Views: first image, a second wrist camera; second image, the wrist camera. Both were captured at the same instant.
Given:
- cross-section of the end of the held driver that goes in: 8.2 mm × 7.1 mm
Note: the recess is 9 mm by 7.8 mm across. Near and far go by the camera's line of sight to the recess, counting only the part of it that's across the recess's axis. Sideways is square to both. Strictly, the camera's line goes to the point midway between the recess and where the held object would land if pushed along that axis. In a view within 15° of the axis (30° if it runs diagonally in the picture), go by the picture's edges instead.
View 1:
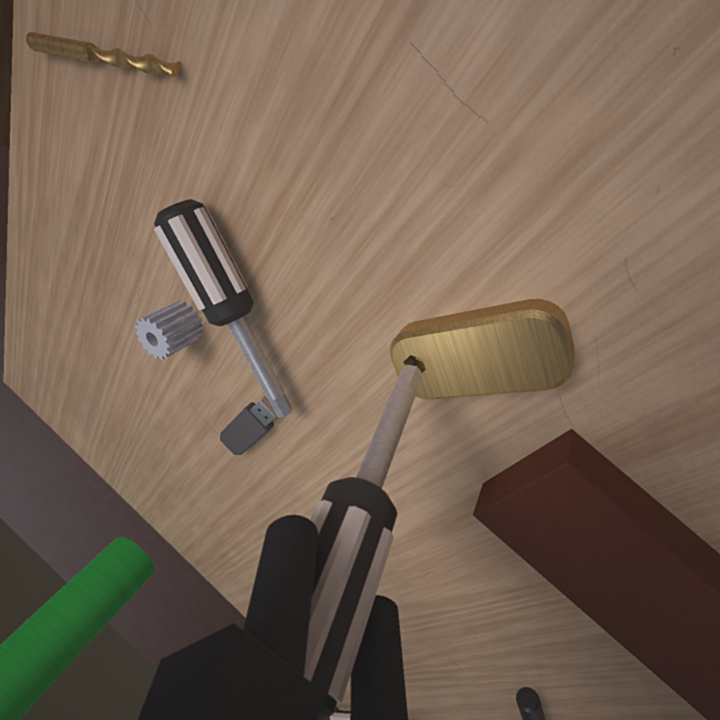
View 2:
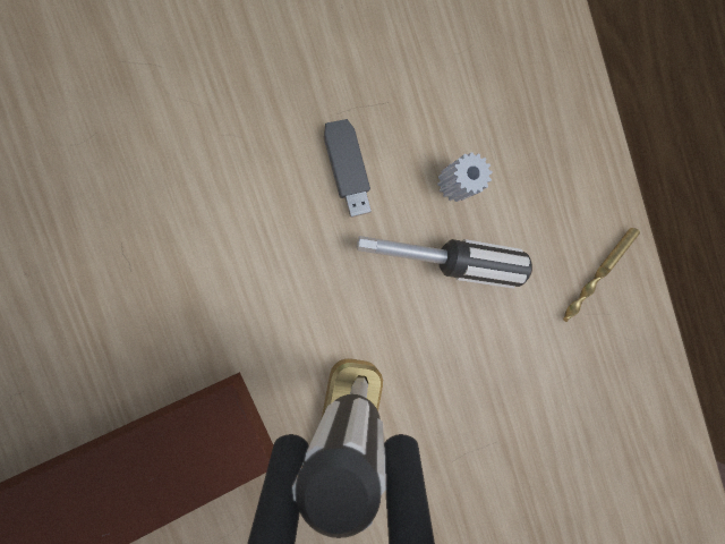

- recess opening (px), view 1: (414, 365)
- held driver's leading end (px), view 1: (412, 371)
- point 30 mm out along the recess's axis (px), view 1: (382, 411)
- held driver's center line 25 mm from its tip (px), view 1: (391, 424)
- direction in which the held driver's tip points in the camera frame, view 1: [0.36, -0.66, 0.66]
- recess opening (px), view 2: (361, 382)
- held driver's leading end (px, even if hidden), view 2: (360, 384)
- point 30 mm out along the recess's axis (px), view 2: (373, 403)
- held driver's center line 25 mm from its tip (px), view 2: (357, 399)
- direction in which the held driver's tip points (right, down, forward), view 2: [0.05, 0.06, 1.00]
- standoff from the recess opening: 3.0 mm
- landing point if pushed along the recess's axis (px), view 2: (359, 382)
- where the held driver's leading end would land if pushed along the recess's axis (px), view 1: (415, 367)
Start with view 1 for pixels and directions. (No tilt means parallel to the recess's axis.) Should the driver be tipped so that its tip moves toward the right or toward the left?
Its tip should move toward the right.
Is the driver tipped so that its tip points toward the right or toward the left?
Its tip points toward the left.
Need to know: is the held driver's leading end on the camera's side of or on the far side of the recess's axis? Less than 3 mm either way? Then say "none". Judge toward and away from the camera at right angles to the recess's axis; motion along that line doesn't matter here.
none
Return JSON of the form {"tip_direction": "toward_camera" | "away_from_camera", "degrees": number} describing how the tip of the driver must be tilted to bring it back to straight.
{"tip_direction": "away_from_camera", "degrees": 10}
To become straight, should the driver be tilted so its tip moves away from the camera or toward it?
It should be tilted so its tip moves away from the camera.
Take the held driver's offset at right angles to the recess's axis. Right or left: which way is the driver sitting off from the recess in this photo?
right
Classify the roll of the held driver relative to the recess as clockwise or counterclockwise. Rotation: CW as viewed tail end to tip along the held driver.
counterclockwise
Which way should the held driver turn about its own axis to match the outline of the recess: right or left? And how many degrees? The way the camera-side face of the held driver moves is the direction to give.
right, 11 degrees
